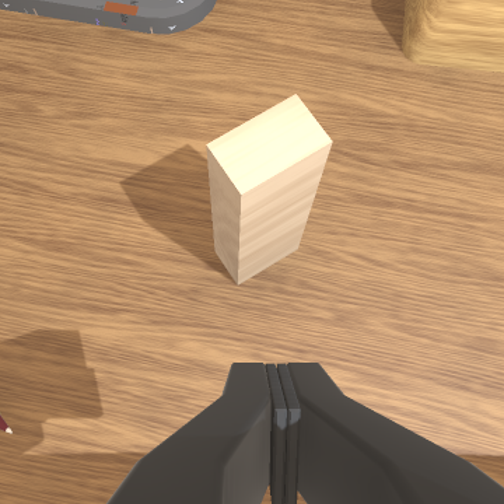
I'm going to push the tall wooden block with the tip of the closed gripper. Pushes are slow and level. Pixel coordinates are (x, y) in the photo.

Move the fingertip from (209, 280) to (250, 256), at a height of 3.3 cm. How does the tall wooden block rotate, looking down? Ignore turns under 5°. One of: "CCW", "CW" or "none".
CCW
